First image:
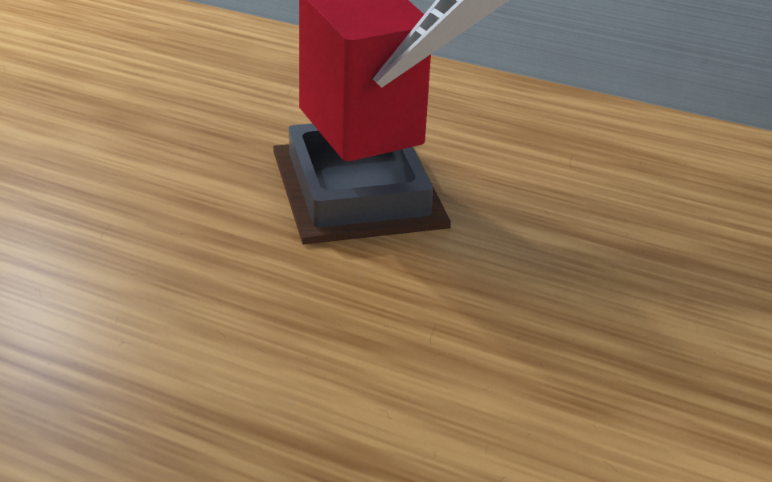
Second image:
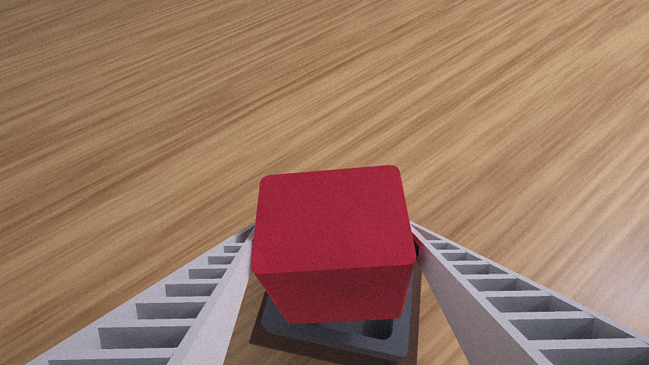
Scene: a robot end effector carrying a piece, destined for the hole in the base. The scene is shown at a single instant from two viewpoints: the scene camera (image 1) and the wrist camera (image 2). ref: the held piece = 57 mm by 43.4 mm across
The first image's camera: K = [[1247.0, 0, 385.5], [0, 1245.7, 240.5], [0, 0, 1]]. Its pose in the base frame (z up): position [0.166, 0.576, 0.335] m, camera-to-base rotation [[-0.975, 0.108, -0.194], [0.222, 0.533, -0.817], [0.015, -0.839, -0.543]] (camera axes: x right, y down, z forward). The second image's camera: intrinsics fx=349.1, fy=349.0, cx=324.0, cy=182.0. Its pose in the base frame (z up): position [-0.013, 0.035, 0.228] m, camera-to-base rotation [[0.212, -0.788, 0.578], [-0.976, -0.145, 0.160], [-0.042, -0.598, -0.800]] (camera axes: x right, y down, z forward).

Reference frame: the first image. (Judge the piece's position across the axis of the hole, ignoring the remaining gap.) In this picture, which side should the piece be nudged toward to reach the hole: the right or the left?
It should be nudged toward the left.
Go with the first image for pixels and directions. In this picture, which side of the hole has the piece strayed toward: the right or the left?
It has strayed toward the right.
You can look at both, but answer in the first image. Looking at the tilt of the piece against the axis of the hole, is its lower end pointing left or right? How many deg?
Left, 1°
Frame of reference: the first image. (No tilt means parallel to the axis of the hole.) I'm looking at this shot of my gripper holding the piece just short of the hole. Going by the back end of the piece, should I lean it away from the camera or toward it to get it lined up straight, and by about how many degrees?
Away from the camera, 3°
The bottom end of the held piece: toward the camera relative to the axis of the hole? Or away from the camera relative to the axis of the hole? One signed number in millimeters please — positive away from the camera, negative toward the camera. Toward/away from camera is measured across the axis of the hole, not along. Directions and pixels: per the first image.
+0.7
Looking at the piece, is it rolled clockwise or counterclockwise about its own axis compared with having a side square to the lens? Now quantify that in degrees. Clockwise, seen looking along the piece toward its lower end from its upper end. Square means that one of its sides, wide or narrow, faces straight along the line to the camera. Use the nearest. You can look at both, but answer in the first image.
Counterclockwise, 26°
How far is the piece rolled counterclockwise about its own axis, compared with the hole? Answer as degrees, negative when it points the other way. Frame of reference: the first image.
+14
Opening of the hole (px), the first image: [357, 155]
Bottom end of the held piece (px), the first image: [361, 123]
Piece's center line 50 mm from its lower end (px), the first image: [364, 30]
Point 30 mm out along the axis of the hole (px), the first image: [357, 101]
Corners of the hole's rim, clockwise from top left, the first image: [300, 132], [389, 123], [417, 181], [321, 191]
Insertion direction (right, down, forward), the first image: [-0.01, 0.84, 0.54]
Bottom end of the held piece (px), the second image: [341, 278]
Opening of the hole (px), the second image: [341, 286]
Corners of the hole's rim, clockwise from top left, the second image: [300, 240], [399, 258], [391, 341], [278, 317]
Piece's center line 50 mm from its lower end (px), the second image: [333, 230]
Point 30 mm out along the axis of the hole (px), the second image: [341, 264]
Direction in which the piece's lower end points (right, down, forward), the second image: [0.11, 0.60, 0.80]
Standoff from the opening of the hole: 17.4 mm
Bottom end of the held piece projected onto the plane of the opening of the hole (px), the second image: [341, 289]
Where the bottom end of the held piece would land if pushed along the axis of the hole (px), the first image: [360, 155]
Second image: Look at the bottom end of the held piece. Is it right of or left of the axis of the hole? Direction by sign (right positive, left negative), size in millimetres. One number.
0.0
